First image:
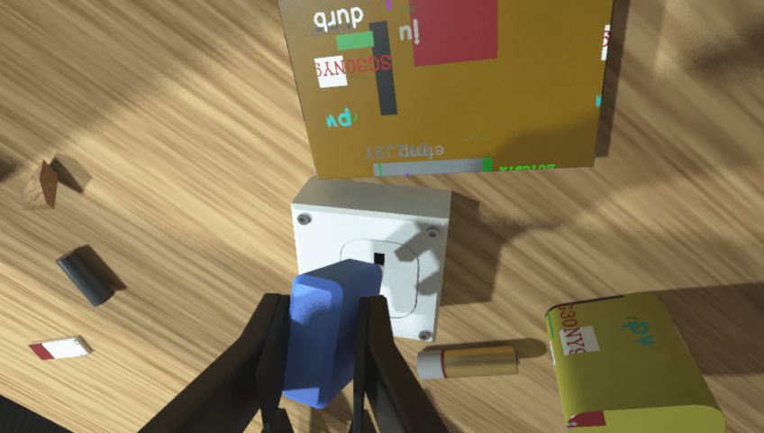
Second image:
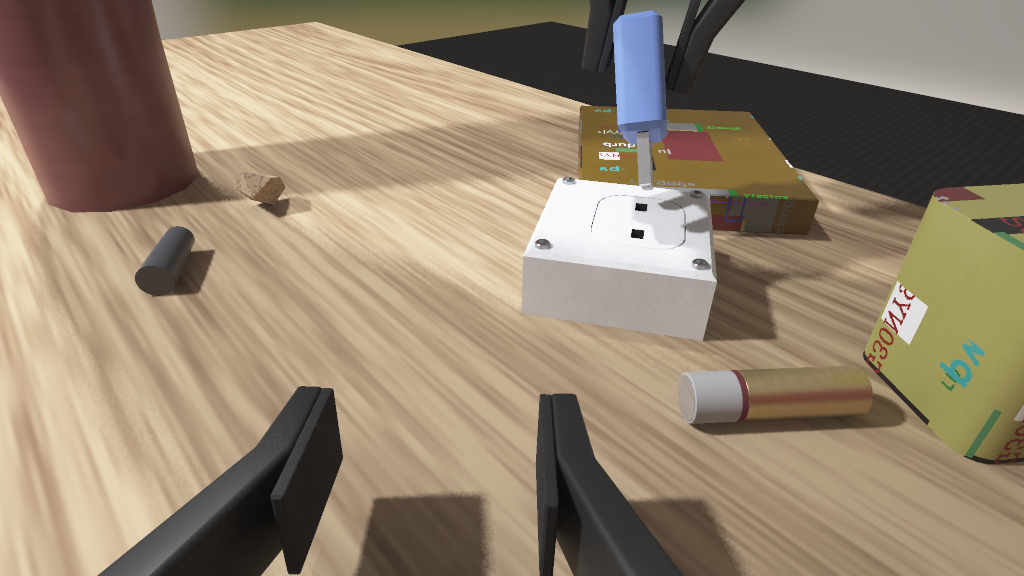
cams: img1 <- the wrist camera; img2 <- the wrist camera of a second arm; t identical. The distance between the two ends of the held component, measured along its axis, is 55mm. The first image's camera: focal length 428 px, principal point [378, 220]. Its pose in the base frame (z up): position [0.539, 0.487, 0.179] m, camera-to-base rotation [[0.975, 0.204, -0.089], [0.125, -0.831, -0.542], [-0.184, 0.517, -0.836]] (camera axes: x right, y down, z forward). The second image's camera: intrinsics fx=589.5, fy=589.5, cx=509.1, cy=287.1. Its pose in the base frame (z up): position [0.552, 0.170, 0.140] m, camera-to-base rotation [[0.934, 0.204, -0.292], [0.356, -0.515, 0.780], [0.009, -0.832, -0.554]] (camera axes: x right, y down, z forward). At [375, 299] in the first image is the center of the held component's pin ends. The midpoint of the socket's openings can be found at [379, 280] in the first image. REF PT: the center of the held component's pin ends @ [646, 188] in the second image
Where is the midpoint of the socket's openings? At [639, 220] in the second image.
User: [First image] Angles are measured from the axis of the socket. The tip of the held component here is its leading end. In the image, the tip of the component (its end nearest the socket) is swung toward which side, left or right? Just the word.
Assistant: right
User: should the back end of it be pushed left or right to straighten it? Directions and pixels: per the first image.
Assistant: right
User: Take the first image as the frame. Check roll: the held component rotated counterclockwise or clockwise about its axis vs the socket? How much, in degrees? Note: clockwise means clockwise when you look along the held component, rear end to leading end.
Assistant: Clockwise, 1 degree
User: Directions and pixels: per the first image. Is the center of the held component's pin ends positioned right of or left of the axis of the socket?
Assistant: Right
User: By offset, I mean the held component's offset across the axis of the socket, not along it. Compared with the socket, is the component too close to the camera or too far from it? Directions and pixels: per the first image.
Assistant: Too close
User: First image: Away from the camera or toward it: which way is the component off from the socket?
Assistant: toward
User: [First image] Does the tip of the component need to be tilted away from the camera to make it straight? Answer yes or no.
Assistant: no
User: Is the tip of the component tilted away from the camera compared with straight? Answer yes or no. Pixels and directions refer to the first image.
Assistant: yes
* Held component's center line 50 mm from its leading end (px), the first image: [314, 338]
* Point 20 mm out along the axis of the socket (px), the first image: [369, 313]
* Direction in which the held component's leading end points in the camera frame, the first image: [0.34, -0.05, 0.94]
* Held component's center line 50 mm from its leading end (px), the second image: [640, 43]
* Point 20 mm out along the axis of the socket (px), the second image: [646, 168]
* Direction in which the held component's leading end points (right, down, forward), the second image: [0.06, 0.99, 0.08]
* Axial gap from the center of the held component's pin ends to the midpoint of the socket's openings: 1.25 cm
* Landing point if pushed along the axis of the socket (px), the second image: [641, 219]
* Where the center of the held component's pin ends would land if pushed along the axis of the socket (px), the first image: [381, 279]
